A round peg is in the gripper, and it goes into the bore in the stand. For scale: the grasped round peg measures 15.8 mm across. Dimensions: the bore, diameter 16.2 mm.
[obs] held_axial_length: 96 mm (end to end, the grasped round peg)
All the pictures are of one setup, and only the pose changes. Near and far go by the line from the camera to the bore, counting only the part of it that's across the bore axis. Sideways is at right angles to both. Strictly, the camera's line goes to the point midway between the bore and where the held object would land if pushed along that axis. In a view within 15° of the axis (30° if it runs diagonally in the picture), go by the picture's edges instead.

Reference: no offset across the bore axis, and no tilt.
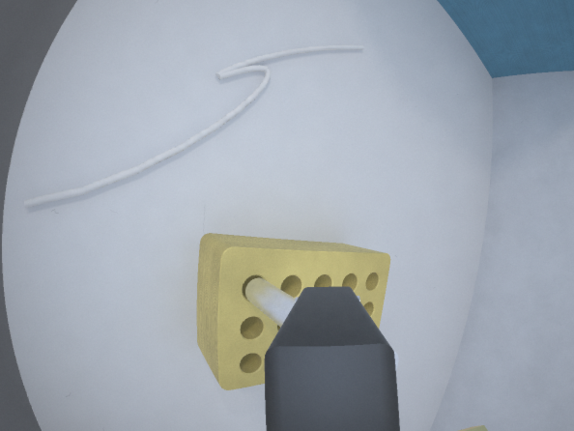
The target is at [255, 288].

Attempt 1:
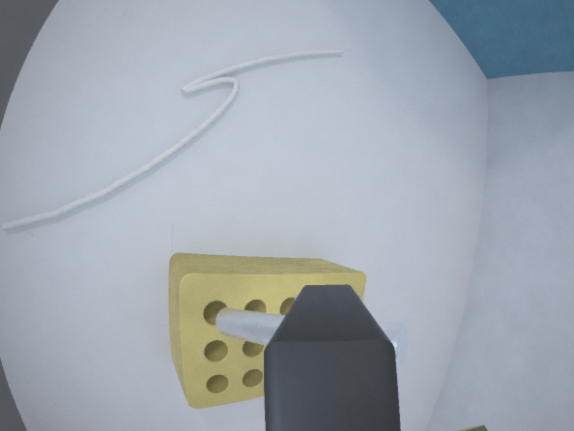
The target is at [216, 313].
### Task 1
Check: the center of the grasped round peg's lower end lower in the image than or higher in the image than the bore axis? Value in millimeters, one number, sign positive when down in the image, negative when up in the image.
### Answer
-1.8
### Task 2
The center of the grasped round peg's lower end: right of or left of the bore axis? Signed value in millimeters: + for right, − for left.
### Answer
1.7
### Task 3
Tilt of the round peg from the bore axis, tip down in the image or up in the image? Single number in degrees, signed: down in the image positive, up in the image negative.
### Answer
10
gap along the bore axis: 16.0 mm

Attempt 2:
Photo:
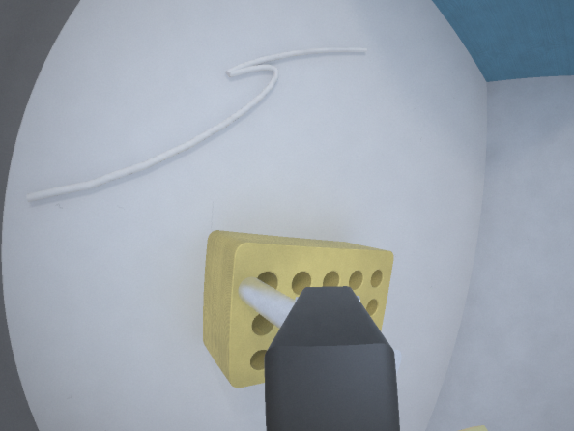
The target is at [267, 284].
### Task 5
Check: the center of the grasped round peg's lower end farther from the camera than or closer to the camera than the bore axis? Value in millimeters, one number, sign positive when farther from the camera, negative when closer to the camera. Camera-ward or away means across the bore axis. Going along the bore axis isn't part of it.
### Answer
-8.9
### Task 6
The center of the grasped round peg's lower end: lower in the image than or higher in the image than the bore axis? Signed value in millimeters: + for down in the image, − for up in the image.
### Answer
8.3
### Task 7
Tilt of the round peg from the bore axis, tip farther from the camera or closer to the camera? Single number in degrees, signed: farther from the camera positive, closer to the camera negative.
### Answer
-3
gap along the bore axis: 1.2 mm

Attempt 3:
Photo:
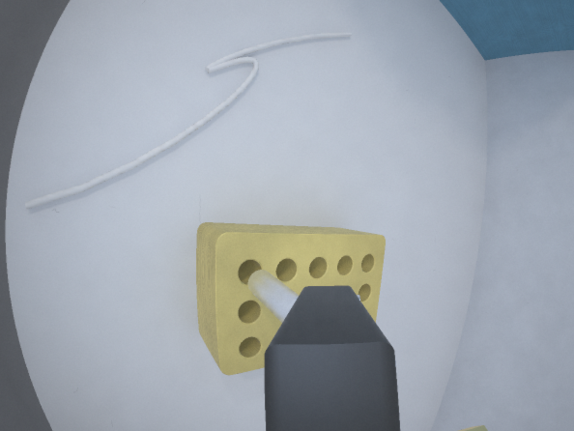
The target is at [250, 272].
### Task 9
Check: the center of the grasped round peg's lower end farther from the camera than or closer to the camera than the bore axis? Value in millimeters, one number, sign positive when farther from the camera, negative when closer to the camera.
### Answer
3.1
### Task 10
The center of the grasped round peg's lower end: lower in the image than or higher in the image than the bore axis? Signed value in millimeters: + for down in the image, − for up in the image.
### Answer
1.5
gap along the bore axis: 11.0 mm

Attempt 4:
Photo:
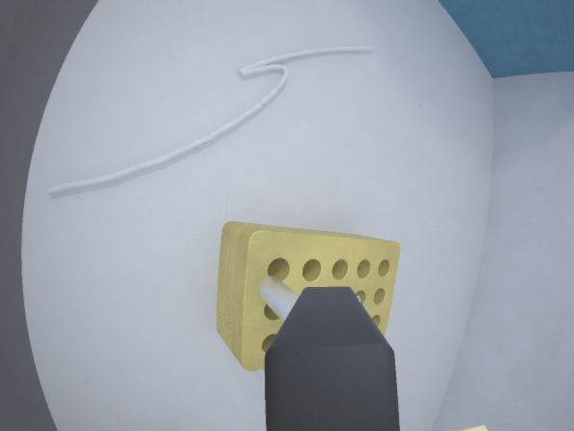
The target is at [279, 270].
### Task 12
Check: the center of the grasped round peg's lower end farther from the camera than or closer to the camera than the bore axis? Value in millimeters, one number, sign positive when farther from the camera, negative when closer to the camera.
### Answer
-4.4
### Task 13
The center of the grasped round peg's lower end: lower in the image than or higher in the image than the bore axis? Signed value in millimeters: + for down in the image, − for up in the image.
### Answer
12.5
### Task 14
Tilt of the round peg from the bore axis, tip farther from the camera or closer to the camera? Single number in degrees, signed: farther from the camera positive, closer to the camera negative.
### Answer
6
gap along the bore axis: 7.5 mm

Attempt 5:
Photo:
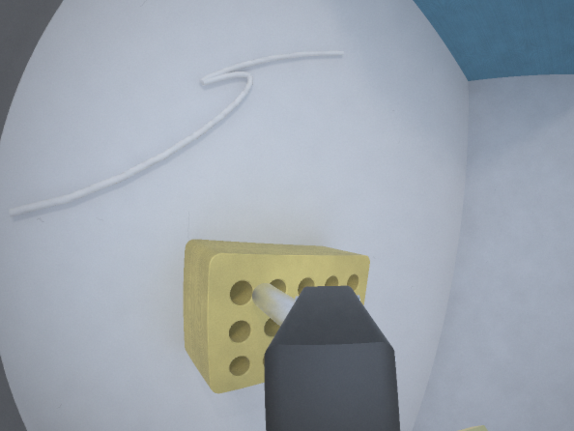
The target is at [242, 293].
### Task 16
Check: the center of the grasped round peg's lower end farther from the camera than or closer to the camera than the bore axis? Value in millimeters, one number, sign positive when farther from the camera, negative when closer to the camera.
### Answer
6.8
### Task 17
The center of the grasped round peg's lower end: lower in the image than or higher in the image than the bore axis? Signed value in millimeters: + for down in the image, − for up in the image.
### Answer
-6.2
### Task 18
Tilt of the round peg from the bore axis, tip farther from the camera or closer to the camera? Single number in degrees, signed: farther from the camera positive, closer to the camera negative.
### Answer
9
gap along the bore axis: 11.8 mm
